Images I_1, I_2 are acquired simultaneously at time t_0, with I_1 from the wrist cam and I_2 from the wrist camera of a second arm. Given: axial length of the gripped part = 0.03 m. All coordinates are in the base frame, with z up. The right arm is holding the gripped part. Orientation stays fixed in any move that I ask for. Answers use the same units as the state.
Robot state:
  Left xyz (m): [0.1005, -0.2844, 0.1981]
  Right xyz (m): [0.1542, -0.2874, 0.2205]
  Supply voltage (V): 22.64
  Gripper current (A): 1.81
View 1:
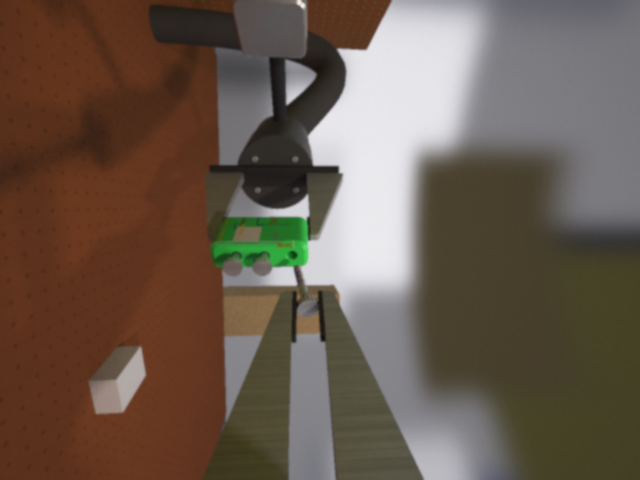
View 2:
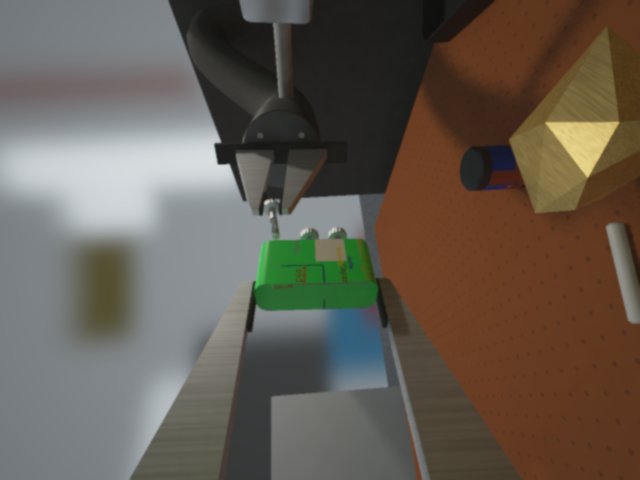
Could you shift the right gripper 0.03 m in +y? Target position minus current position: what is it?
[0.0000, 0.0300, 0.0000]
